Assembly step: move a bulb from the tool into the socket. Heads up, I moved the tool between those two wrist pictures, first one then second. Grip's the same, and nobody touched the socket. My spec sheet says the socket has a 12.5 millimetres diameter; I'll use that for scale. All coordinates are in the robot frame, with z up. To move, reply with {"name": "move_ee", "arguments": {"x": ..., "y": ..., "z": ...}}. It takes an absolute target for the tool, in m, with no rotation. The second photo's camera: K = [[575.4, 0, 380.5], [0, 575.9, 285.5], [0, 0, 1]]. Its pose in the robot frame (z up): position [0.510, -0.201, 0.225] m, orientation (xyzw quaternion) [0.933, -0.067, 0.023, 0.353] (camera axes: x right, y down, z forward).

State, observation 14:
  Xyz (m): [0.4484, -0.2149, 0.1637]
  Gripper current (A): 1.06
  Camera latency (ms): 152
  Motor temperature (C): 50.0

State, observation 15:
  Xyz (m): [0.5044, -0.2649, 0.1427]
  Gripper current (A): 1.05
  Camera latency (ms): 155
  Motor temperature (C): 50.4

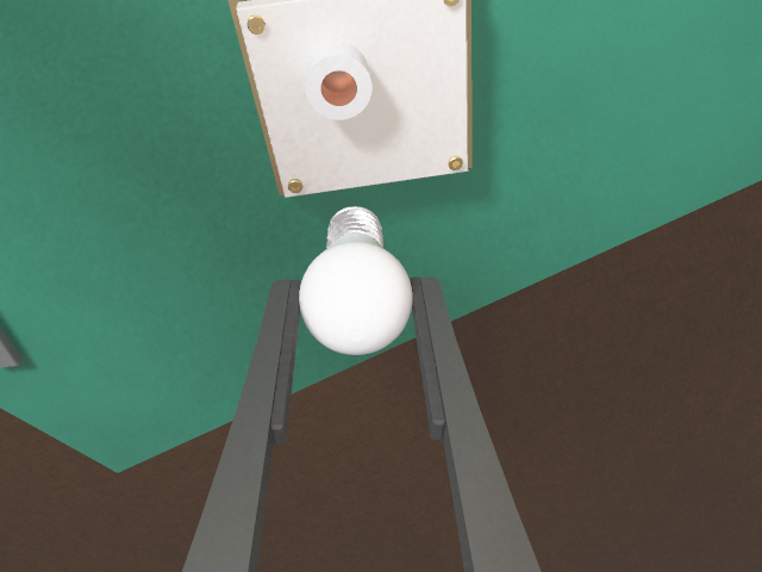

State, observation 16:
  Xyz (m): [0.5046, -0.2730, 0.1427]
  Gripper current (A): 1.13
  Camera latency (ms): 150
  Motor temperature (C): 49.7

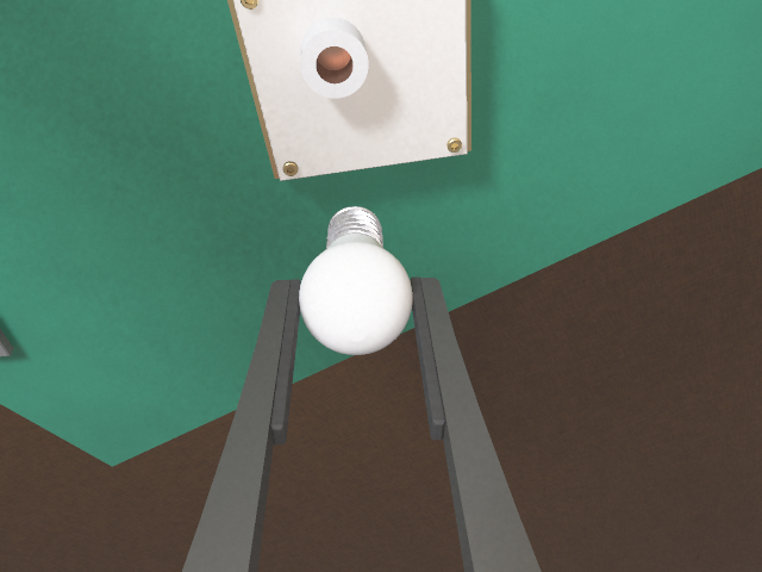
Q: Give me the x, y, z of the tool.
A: [0.5046, -0.2730, 0.1427]
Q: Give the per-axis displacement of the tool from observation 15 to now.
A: [0.0002, -0.0081, 0.0000]
